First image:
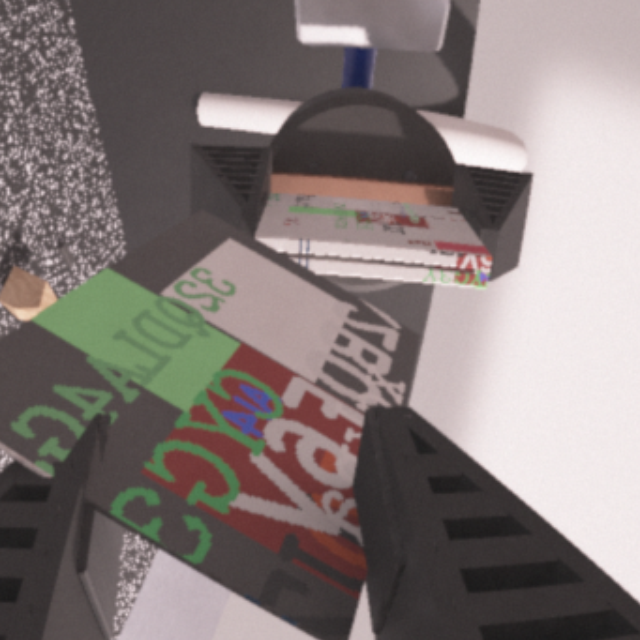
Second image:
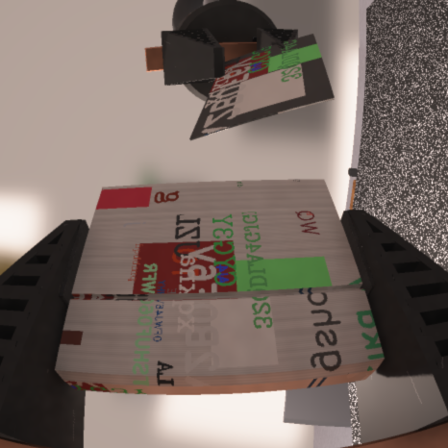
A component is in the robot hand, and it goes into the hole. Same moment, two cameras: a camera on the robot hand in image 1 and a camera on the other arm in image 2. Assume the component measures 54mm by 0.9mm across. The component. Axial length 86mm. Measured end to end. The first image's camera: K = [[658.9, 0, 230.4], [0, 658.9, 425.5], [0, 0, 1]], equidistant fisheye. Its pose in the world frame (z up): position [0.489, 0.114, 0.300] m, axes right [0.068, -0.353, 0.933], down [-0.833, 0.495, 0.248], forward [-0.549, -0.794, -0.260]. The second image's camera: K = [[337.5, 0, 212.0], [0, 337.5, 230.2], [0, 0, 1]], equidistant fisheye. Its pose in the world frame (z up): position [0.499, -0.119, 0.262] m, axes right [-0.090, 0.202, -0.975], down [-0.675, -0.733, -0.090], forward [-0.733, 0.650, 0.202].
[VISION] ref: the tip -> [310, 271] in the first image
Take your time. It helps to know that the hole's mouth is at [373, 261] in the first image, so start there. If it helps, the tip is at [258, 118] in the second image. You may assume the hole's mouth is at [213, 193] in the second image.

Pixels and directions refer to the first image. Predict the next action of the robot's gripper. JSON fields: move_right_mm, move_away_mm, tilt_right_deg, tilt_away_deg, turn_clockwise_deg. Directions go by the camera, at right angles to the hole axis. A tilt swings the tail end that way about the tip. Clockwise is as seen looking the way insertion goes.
{"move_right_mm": 15.0, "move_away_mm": 8.8, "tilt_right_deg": 11, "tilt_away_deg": 2, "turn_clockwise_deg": -24}

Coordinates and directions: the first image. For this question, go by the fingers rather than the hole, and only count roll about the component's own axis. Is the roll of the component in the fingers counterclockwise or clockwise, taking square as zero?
clockwise
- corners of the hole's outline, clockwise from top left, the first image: [272, 251], [472, 268], [471, 273], [272, 256]
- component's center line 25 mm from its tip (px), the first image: [279, 312]
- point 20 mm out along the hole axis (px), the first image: [379, 288]
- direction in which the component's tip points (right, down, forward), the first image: [0.33, -0.50, 0.80]
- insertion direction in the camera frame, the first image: [0.14, -0.54, 0.83]
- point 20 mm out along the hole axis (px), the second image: [212, 153]
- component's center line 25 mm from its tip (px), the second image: [262, 89]
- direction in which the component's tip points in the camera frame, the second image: [-0.17, 0.73, -0.66]
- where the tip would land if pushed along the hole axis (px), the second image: [272, 173]
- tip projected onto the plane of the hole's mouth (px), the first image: [313, 232]
